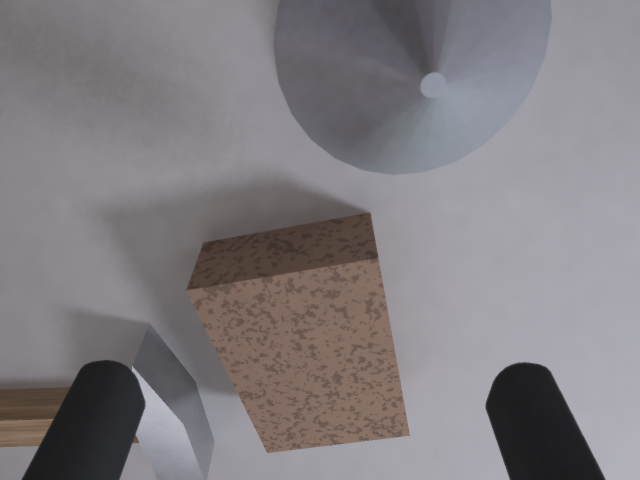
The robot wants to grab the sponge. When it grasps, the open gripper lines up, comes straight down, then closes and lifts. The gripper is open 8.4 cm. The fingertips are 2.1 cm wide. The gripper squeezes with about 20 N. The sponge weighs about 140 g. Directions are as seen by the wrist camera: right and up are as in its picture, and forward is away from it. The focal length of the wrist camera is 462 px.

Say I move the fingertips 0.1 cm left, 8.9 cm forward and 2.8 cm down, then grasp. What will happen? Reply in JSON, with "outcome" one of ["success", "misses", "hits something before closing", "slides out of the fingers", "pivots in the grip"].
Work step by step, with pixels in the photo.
Open fingertips: [218, 385] and [410, 386]
Their height above the table: 1.4 cm
Way in: clear.
The fingers overlap it by 1.3 cm from their tips.
Width at the pads: 6.6 cm
Once gripped, the pads press on it about 10° from head-on.
Weight: about 140 g
Center of mass: [313, 345], 2.6 cm horizontally from the middle of where it's gripped
The pads can hold that.
Answer: {"outcome": "success"}
